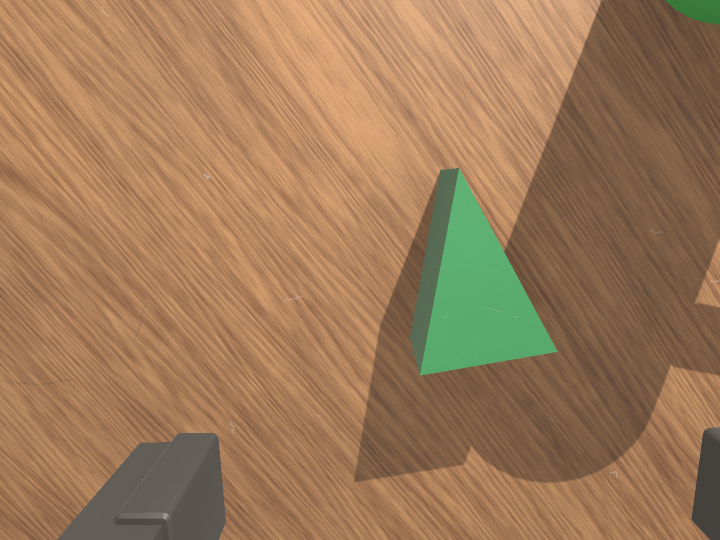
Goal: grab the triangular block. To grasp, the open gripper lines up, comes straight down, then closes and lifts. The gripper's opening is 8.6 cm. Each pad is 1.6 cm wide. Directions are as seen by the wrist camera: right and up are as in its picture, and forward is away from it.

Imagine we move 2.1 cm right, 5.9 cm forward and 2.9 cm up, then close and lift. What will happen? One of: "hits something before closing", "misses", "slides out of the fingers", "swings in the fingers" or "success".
misses

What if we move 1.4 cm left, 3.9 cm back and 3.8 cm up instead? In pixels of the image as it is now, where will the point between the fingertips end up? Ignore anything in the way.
(401, 264)

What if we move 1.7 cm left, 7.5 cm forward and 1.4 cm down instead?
(363, 422)
